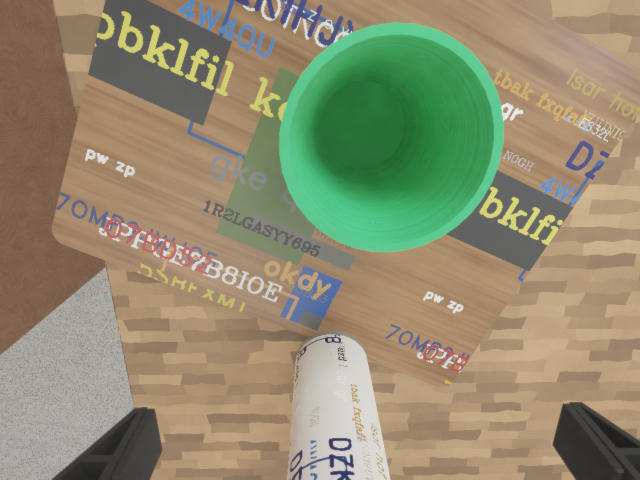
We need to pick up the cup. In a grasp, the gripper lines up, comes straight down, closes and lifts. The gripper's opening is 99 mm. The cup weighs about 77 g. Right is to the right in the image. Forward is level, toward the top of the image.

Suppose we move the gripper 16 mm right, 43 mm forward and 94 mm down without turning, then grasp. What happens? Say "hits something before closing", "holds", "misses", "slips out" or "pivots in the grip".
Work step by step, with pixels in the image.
Open fingertips: (262, 180) and (491, 178)
Their height above the table: 79 mm
Way in: clear.
The fingers overlap it by 22 mm from their tips.
Width at the pads: 77 mm
Once gripped, the pads press on it about 10° from head-on.
Weight: about 77 g
Center of mass: (372, 133), 17 mm horizontally from the middle of where it's gripped
The pads can hold that.
Answer: holds

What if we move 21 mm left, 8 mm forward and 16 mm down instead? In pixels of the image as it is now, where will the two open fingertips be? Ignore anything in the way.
(101, 362) and (454, 358)

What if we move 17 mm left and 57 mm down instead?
(168, 311) and (427, 308)

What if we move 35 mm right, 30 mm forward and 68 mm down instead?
(305, 226) and (564, 224)
